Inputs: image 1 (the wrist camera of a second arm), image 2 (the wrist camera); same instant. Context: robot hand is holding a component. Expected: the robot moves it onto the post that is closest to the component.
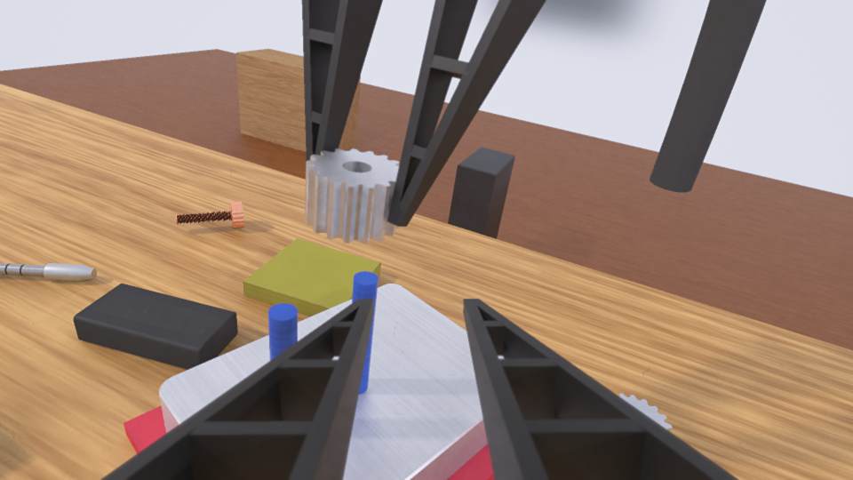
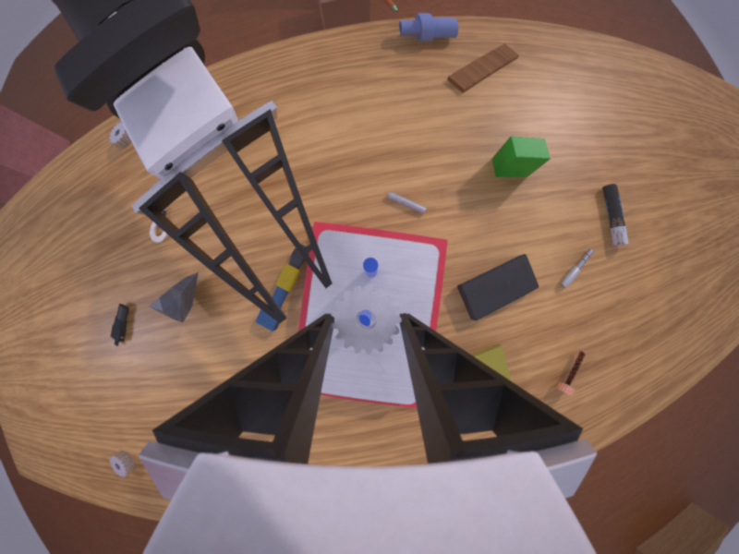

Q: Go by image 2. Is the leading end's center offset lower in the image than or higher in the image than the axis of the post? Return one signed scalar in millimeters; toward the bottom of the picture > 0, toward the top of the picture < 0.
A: -4.8
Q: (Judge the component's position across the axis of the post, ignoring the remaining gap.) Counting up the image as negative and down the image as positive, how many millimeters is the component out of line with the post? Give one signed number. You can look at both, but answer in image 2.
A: -4.8 mm
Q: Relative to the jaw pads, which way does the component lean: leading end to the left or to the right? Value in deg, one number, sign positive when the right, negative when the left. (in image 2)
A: 3
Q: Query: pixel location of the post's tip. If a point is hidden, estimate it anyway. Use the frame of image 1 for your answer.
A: [366, 278]
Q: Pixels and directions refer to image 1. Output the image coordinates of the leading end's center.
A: [353, 219]
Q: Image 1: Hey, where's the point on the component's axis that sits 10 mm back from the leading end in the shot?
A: [355, 192]
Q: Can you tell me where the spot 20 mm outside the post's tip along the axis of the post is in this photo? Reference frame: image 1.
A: [370, 228]
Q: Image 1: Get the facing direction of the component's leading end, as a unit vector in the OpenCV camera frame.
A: [-0.15, 0.85, 0.50]
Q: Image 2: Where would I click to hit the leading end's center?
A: [367, 317]
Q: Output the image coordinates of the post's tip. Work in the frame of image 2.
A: [362, 322]
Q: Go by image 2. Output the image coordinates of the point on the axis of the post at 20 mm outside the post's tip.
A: [361, 325]
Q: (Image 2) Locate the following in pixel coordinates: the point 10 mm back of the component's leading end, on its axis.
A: [366, 318]
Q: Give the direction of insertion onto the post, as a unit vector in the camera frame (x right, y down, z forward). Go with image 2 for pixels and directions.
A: [0.01, 0.05, 1.00]
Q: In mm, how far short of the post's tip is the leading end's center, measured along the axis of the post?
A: 23.5 mm
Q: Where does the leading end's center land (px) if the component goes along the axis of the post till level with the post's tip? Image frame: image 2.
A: [368, 314]
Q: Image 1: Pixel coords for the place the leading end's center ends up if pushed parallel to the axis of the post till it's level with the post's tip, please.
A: [349, 278]
